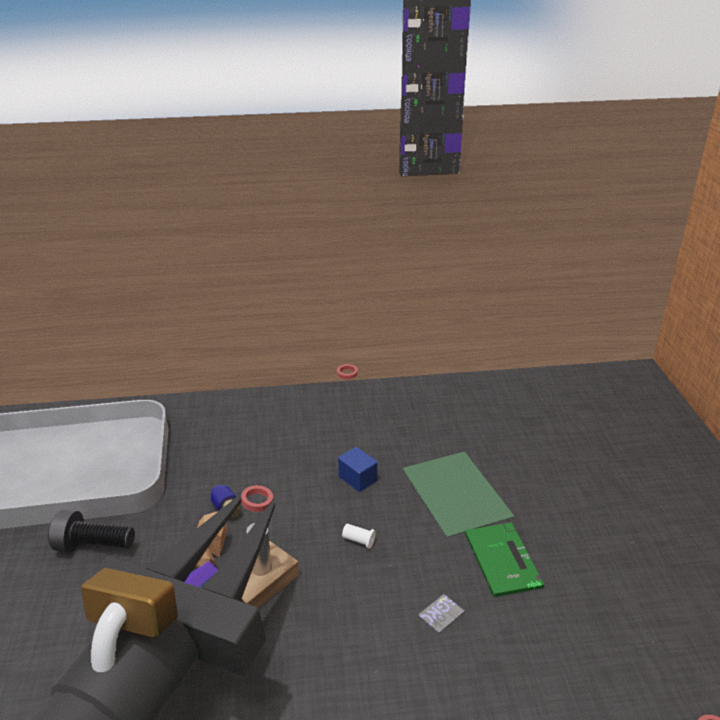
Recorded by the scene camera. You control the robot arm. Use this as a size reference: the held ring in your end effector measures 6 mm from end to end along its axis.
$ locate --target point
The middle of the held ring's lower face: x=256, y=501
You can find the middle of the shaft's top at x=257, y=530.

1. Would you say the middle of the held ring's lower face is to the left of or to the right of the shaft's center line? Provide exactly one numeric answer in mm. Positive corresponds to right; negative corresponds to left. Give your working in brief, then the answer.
Lower end at x=256, y=501, shaft at x=257, y=530
Gap along the axis ≈ 29.5 mm
Pushed straight on, it lands at x=259, y=526
Its miss has a component of 2.6 px right
Scale that way ≈ 1.19 px/mm
Offset = 2.6 / 1.19 = 2.2 mm
Answer: +2.2
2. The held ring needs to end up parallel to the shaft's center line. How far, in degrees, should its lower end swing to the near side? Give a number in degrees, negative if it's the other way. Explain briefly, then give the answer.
Lower end at x=256, y=501
10 mm back along its center line: x=257, y=492
If it were straight, that would be at x=255, y=492
The difference has a component of 0.1 px to the far side
At about 0.83 px/mm, that's 0.1 / 0.83 = 0.1 mm
Its rear end leans asin(0.1 / 10) = 1° that way, so its lower end points to the near side
Answer: -1
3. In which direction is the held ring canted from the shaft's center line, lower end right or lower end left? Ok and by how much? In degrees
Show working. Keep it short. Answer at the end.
Lower end at x=256, y=501
10 mm back along its center line: x=257, y=492
If it were straight, that would be at x=255, y=492
The difference has a component of 1.6 px right
At about 1.23 px/mm, that's 1.6 / 1.23 = 1.3 mm
Its rear end leans asin(1.3 / 10) = 7° that way, so its lower end points left
Answer: Left, 7°
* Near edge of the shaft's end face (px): x=258, y=537
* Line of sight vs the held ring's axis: 48°
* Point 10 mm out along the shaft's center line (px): x=256, y=521
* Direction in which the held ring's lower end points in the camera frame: [-0.12, 0.85, 0.52]
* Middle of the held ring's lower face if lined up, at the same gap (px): x=254, y=504
